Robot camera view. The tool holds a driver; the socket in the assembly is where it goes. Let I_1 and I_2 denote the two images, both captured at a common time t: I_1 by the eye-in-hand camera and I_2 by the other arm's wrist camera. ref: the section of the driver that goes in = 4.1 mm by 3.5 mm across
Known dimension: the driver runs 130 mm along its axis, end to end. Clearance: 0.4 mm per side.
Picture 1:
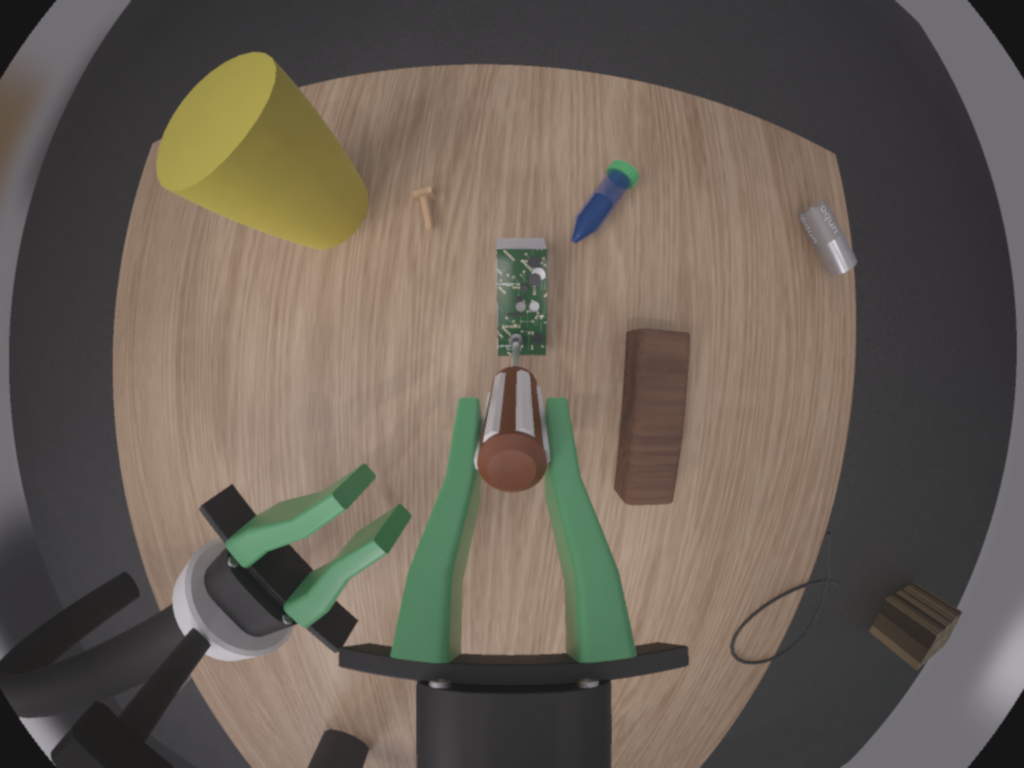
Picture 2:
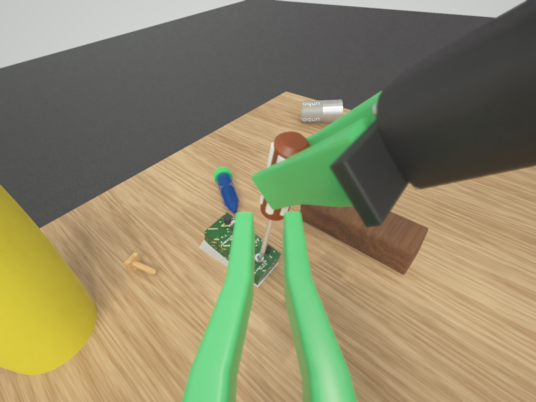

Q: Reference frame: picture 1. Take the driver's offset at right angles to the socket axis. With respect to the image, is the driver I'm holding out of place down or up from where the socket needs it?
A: down

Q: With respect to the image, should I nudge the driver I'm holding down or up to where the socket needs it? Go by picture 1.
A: up

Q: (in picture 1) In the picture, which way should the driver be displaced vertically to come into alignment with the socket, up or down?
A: Up
